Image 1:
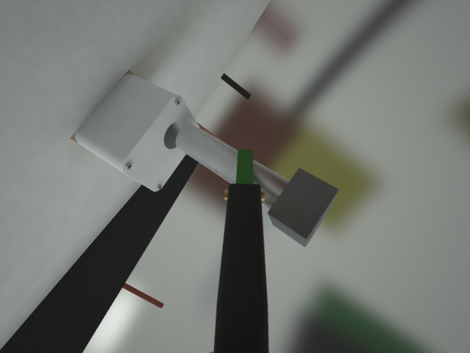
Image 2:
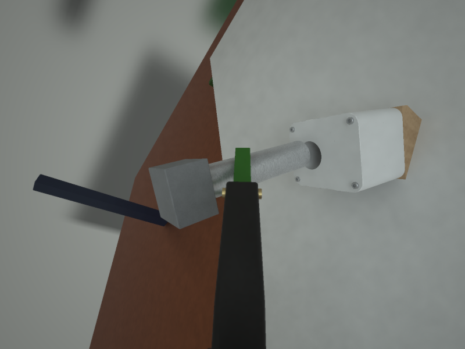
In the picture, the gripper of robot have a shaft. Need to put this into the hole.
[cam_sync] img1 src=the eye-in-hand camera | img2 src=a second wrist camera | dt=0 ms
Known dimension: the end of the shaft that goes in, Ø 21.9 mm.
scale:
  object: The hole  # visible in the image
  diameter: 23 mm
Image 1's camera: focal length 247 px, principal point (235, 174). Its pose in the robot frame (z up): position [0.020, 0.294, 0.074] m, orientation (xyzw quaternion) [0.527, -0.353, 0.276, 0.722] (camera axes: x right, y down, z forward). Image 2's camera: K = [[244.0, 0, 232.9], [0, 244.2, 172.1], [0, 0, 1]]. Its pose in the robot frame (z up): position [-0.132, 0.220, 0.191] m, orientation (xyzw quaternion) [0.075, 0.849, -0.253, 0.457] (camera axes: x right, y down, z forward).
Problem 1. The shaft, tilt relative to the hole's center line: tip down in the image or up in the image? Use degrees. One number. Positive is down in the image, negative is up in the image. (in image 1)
-3.9

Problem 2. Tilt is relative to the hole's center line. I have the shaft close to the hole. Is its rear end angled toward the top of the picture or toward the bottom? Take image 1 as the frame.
Bottom

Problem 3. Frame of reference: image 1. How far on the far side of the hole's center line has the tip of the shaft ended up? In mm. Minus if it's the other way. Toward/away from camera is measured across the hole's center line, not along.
+3

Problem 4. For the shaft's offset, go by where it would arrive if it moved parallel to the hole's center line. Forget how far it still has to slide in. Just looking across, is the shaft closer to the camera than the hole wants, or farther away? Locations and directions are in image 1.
farther away

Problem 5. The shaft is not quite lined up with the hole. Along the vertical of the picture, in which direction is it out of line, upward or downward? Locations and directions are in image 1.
Upward

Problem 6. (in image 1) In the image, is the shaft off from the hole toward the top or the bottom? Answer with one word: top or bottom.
top

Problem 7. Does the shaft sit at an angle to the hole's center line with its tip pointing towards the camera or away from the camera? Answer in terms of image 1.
away

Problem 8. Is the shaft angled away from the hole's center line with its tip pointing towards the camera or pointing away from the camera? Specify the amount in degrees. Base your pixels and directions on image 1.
4.6° away
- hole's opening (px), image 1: (175, 135)
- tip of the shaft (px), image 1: (186, 137)
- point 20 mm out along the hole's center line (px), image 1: (195, 145)
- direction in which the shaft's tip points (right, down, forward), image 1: [-0.77, -0.49, 0.41]
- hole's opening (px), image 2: (310, 155)
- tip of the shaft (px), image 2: (299, 154)
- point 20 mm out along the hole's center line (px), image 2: (291, 159)
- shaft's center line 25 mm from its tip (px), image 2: (276, 161)
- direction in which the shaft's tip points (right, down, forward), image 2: [0.82, -0.25, 0.52]
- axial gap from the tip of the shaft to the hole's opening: 8 mm
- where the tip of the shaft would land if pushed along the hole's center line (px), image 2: (306, 152)
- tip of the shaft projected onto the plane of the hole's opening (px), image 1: (178, 133)
